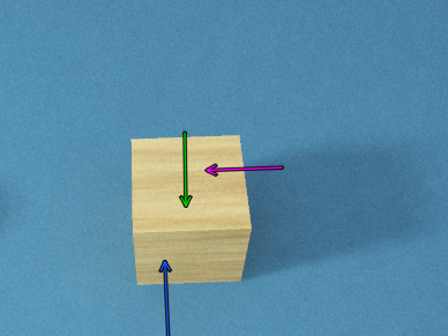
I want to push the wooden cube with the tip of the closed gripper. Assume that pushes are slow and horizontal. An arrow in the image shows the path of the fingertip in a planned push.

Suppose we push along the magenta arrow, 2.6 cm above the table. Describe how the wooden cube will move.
It slides, and turns counterclockwise by about 30° (seen from above).
